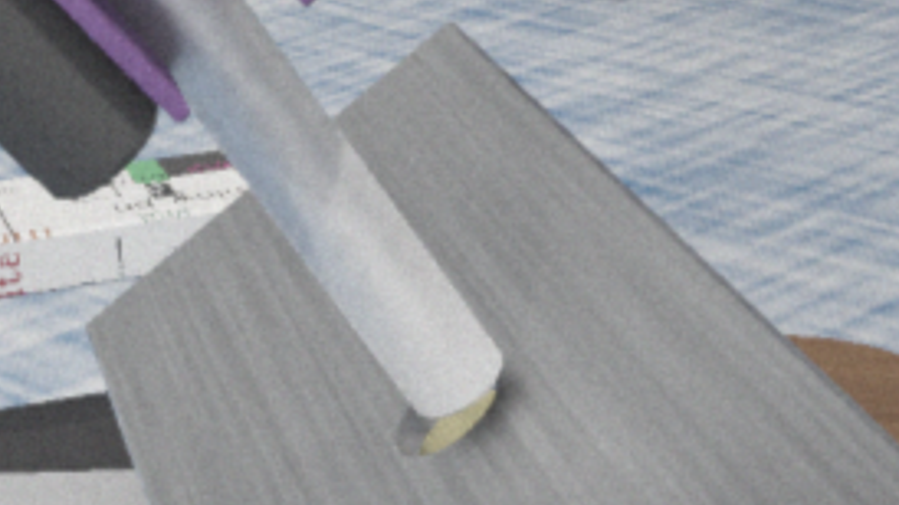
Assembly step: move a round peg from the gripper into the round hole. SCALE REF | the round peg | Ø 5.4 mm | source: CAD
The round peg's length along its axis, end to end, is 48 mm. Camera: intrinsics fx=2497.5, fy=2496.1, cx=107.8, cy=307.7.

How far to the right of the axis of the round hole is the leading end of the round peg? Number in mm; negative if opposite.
1.5
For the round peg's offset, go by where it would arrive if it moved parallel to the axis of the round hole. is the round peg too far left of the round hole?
no
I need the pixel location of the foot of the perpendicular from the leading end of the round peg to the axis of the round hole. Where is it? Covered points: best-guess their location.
(438, 402)
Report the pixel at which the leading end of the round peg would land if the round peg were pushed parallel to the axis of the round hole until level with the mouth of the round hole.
(470, 397)
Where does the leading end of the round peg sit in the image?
(463, 389)
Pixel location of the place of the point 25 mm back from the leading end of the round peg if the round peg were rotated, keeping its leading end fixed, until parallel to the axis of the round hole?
(166, 46)
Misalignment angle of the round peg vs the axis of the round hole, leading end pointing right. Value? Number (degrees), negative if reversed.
-4
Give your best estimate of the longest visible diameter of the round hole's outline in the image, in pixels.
124 px
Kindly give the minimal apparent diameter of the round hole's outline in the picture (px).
58 px
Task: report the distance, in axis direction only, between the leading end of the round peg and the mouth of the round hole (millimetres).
0.6 mm
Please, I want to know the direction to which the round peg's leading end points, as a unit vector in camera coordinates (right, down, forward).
[0.58, 0.73, 0.36]
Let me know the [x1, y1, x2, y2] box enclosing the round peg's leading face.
[429, 361, 498, 417]
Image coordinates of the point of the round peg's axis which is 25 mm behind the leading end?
(194, 23)
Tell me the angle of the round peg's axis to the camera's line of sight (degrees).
62°
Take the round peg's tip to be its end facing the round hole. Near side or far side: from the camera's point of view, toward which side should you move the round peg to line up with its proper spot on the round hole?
Far side
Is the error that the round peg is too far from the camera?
No
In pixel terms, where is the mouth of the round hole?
(445, 410)
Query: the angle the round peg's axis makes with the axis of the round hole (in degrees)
4°
